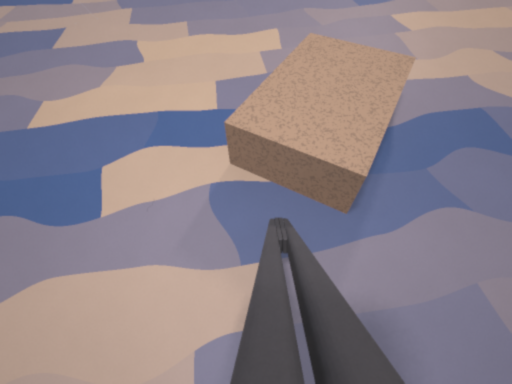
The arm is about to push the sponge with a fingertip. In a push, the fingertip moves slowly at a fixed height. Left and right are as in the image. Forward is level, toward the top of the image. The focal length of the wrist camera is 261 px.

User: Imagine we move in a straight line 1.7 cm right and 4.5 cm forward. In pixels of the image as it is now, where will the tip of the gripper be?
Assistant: (304, 154)

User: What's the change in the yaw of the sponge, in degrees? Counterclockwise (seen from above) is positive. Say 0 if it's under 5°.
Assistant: 0

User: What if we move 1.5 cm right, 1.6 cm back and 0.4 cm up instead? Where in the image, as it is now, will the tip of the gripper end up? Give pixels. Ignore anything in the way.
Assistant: (315, 251)
